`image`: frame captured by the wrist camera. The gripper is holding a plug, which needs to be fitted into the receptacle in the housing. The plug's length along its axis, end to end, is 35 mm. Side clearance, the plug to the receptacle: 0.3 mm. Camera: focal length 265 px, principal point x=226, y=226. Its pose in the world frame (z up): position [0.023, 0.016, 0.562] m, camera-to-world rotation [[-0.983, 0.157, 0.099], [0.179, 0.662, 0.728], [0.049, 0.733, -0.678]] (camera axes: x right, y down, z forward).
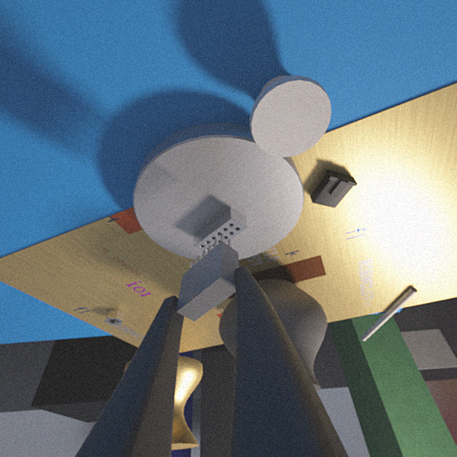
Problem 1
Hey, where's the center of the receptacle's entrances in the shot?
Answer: x=219, y=238

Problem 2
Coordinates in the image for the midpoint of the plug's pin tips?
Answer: x=210, y=251

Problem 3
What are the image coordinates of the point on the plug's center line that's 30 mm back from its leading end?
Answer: x=207, y=293

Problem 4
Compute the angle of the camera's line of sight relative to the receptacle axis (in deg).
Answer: 49.6°

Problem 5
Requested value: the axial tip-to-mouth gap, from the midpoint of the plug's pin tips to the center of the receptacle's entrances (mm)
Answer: 13.5 mm

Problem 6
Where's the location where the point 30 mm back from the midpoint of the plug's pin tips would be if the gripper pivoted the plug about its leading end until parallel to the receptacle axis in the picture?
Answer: x=211, y=301

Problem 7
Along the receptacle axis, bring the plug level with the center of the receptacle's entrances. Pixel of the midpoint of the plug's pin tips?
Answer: x=210, y=233

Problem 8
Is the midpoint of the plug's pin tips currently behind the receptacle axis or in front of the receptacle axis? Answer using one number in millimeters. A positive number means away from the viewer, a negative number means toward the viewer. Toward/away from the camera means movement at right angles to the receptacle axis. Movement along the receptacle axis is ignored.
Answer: -4.6

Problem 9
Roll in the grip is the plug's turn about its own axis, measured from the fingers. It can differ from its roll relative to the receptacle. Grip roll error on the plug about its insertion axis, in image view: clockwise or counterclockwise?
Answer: counterclockwise

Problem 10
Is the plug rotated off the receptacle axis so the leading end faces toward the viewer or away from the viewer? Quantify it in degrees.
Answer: away, 13.0°

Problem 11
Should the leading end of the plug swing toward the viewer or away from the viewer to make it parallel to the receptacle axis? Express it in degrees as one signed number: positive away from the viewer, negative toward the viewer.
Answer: -13.0

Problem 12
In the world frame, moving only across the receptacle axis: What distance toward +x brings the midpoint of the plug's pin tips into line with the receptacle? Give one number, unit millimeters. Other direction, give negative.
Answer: -4.3

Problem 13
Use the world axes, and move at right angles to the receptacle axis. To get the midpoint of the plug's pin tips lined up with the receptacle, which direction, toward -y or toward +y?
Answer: +y

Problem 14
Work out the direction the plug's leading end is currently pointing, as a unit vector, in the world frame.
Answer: [-0.01, 0.23, -0.97]

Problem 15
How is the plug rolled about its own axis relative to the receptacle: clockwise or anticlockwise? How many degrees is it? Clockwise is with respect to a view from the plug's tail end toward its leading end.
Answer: anticlockwise, 1.1°

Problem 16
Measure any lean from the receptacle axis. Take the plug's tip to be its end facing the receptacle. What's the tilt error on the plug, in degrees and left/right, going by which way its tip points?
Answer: 2.9° right

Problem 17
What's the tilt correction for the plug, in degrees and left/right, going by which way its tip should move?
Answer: 2.9° left

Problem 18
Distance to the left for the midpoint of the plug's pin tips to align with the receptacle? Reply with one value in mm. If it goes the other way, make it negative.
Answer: -5.3

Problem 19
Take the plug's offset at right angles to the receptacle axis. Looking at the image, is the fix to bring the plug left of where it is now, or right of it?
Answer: The fix is to bring it right.

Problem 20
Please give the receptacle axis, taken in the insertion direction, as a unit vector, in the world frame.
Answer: [0.00, 0.00, -1.00]

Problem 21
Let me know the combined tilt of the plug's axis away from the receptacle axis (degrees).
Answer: 13.3°

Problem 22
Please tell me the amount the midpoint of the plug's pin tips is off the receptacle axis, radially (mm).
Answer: 7.0 mm
